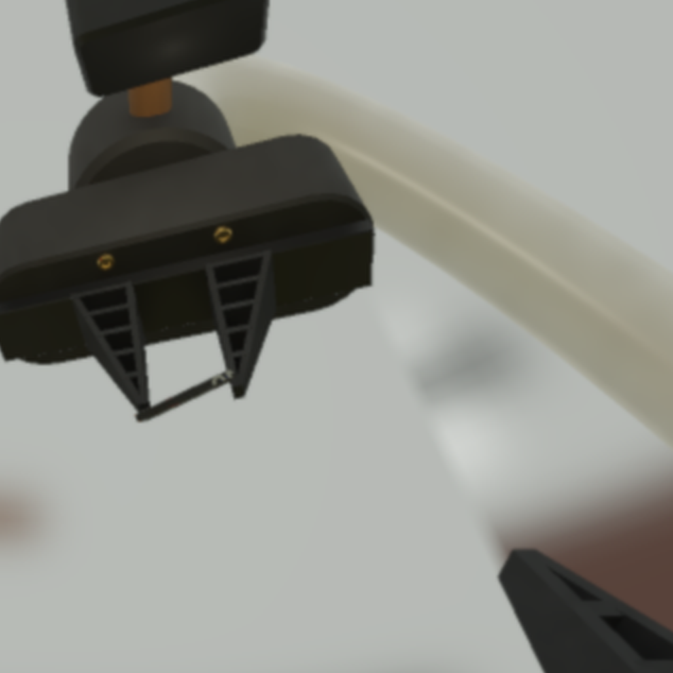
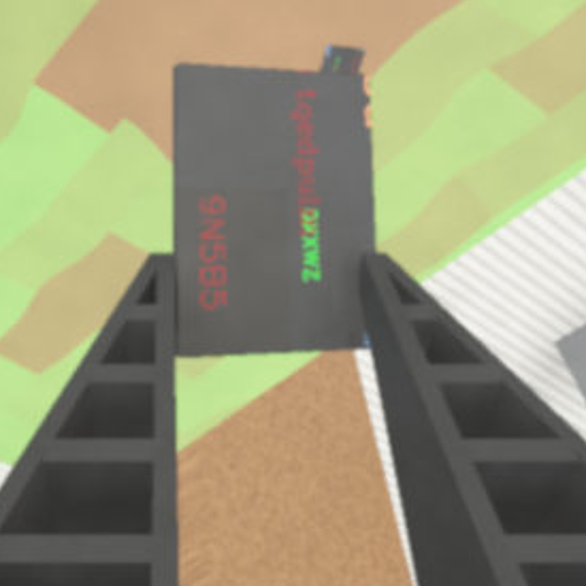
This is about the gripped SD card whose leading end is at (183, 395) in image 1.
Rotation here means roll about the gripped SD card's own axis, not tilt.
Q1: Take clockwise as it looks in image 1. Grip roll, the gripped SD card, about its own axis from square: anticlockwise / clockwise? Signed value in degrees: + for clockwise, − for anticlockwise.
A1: -15
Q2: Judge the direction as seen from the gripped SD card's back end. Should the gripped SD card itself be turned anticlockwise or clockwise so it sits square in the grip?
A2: Anticlockwise
